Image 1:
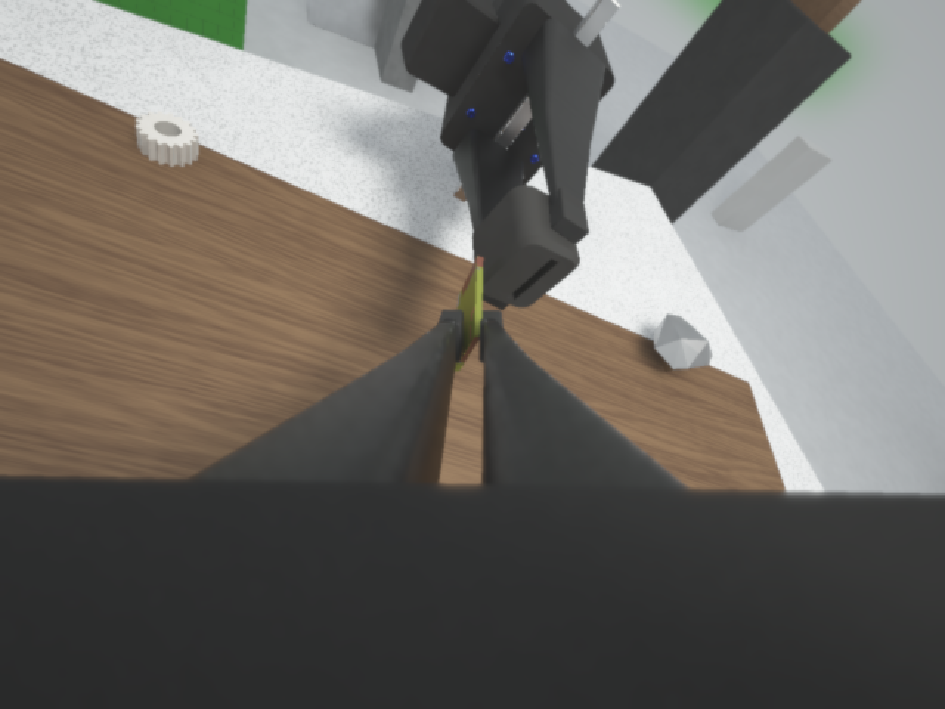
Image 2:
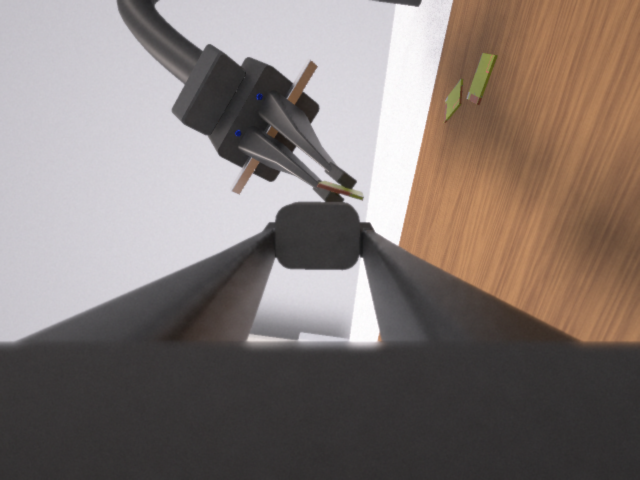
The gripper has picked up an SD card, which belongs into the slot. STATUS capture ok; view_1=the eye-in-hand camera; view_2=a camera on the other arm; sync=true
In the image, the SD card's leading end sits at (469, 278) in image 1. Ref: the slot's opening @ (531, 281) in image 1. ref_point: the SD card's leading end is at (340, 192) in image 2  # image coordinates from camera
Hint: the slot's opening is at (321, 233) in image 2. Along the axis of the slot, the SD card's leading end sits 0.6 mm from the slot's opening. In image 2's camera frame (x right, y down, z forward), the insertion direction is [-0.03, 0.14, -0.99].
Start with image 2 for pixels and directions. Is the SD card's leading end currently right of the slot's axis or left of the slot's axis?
Right
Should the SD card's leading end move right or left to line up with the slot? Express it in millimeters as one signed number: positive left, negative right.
10
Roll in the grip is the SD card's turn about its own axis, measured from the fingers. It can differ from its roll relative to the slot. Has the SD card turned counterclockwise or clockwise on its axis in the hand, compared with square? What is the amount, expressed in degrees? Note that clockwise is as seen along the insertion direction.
18.1° clockwise
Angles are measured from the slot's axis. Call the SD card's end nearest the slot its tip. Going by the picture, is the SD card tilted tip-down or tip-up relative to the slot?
tip-down
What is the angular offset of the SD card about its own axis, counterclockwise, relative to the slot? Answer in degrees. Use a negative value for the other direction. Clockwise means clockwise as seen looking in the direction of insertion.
16.4
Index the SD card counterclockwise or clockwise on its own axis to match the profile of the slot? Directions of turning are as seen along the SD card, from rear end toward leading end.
Clockwise
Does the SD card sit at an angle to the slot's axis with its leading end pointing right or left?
Left
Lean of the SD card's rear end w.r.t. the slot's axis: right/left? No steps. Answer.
Right
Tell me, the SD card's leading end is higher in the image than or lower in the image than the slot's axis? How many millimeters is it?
21 mm higher
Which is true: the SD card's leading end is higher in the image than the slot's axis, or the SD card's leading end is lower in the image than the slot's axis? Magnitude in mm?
21 mm higher
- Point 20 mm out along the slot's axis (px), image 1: (538, 325)
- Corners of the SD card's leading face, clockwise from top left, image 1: (477, 255), (483, 257), (463, 297), (457, 296)
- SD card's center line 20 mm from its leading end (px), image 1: (467, 324)
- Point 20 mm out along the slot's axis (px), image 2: (323, 228)
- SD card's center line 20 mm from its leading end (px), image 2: (342, 189)
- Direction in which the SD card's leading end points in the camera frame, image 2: [-0.09, 0.21, -0.97]
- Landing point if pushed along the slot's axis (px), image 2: (340, 192)
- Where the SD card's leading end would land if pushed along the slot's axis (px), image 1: (469, 276)
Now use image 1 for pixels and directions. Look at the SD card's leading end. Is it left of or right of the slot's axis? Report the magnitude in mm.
22 mm left
